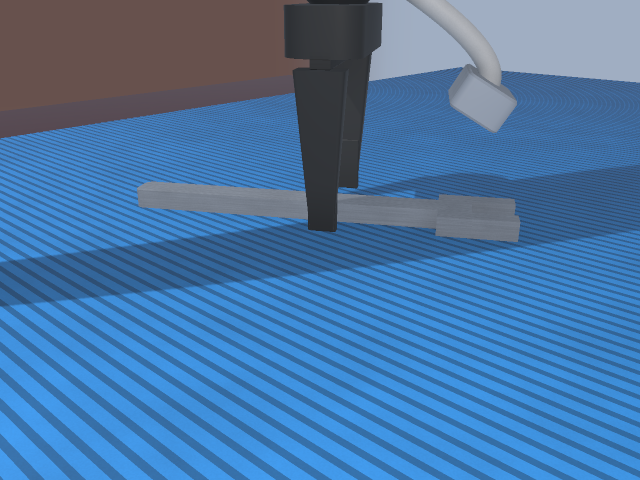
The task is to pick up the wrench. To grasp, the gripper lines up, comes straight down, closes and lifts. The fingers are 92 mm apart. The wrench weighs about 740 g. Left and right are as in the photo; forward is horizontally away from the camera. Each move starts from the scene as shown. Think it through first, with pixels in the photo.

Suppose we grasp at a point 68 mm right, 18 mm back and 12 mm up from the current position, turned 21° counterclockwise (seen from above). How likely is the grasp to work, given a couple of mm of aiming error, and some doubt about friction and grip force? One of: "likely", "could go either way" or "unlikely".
Open fingertips: (416, 179) and (462, 220)
Their height above the table: 19 mm
Way in: clear.
Between the pads: nothing. They close 6 mm short of it.
Answer: unlikely

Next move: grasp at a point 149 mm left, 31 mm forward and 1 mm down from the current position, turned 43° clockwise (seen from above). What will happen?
Open fingertips: (76, 204) and (193, 183)
Their height above the table: 6 mm
Way in: clear.
The fingers overlap it by 7 mm from their tips.
They meet a corner or a slope.
That's too steep for friction to hold.
Answer: It slips out as the fingers close.

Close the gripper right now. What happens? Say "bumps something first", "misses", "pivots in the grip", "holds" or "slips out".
Open fingertips: (323, 228) and (345, 187)
Their height above the table: 7 mm
Way in: clear.
The fingers overlap it by 6 mm from their tips.
Width at the pads: 22 mm
Once gripped, the pads press on it head-on.
Weight: about 740 g
Center of mass: (335, 207), 0 mm horizontally from the middle of where it's gripped
The pads can hold that.
Answer: holds

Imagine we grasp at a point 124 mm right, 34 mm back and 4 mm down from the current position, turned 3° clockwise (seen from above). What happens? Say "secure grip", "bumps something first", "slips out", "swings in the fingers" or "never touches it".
Open fingertips: (526, 253) and (520, 206)
Their height above the table: 4 mm
Way in: clear.
The fingers overlap it by 9 mm from their tips.
Width at the pads: 49 mm
Once gripped, the pads press on it head-on.
Weight: about 740 g
Center of mass: (335, 207), 123 mm horizontally from the middle of where it's gripped
That's more twist than the pads can resist.
Answer: swings in the fingers

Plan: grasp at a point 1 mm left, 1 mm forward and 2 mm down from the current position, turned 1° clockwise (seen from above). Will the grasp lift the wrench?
Open fingertips: (320, 229) and (345, 189)
Their height above the table: 6 mm
Way in: clear.
The fingers overlap it by 8 mm from their tips.
Width at the pads: 22 mm
Once gripped, the pads press on it head-on.
Weight: about 740 g
Center of mass: (335, 207), 2 mm horizontally from the middle of where it's gripped
The pads can hold that.
Answer: Yes.
